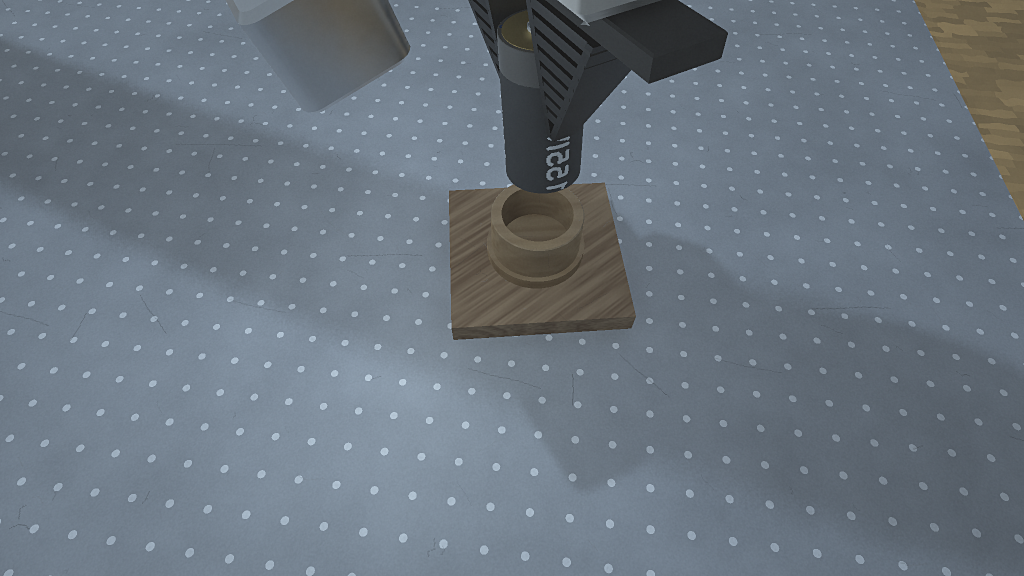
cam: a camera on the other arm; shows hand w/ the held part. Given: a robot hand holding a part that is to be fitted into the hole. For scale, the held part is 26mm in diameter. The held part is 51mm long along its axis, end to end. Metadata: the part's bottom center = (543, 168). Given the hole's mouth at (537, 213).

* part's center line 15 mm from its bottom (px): (543, 133)
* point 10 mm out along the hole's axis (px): (538, 195)
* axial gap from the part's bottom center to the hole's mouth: 24.9 mm
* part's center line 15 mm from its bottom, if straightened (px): (545, 135)
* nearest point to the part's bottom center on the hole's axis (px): (540, 166)
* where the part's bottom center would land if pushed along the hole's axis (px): (539, 215)
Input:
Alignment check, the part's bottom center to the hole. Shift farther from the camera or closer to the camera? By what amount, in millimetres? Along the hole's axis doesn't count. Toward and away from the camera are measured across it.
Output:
1.4 mm farther
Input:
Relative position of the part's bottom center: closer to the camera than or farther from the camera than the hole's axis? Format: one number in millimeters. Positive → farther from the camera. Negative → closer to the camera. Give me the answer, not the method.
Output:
-1.4
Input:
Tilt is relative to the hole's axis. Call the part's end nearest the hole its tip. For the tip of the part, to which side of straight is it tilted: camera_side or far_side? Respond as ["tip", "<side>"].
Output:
["tip", "camera_side"]
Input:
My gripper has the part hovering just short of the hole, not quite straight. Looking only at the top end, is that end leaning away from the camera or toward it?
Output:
Away from the camera.
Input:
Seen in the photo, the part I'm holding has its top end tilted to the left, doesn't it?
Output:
Yes
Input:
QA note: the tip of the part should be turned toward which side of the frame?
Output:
Left
